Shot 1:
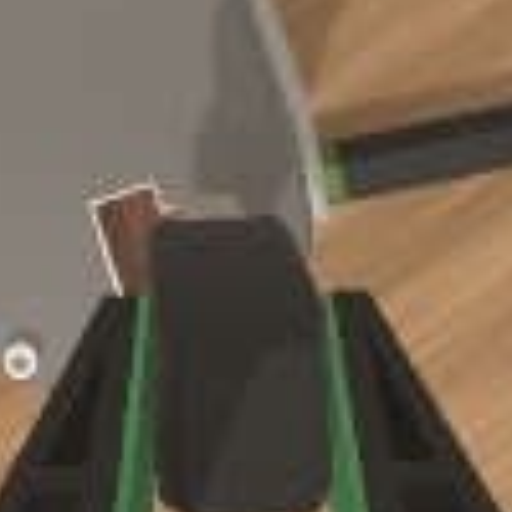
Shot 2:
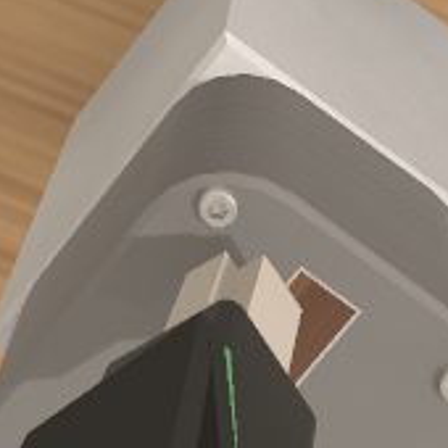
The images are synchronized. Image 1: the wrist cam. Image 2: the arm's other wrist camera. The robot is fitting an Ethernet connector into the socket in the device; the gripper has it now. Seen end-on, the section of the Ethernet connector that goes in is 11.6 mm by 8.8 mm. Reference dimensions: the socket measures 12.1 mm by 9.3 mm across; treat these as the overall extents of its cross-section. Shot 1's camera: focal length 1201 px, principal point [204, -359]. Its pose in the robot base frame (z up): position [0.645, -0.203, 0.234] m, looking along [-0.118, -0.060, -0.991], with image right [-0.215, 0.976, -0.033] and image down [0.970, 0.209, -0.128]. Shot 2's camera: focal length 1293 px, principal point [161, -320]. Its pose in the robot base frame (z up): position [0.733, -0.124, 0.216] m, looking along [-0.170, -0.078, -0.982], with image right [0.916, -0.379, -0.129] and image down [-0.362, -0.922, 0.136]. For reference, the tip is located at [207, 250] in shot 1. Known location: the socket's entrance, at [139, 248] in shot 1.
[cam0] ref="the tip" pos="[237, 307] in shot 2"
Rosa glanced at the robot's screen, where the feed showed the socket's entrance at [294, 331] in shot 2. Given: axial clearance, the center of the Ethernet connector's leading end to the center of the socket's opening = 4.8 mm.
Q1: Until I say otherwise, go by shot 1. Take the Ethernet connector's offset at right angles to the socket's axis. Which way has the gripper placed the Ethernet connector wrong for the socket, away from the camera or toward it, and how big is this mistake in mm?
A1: Toward the camera, 2.8 mm.
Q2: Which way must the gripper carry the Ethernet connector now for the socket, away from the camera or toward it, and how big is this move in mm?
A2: Away from the camera, 2.8 mm.
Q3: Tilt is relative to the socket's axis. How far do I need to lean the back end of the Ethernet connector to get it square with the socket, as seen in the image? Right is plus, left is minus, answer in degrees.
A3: -6°
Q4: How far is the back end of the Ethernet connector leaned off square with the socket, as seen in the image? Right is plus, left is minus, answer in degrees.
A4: 6°
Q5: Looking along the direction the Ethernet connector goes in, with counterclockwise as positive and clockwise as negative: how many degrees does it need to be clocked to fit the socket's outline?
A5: 18°
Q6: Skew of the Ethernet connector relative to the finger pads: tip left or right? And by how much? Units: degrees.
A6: 5 deg left
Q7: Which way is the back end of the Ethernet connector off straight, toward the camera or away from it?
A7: Toward the camera, by 3°.
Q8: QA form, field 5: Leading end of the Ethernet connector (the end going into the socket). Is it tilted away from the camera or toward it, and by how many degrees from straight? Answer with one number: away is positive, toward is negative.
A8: 3°
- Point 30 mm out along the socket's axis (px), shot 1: [111, 372]
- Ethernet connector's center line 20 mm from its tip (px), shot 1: [224, 320]
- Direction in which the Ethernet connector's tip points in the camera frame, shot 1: [-0.08, 0.17, 0.98]
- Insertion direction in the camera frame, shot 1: [0.03, 0.13, 0.99]
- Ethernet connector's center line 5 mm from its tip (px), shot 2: [228, 334]
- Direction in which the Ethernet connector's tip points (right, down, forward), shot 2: [0.22, -0.07, 0.97]
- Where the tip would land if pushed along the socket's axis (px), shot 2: [240, 279]
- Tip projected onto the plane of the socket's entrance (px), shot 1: [208, 234]
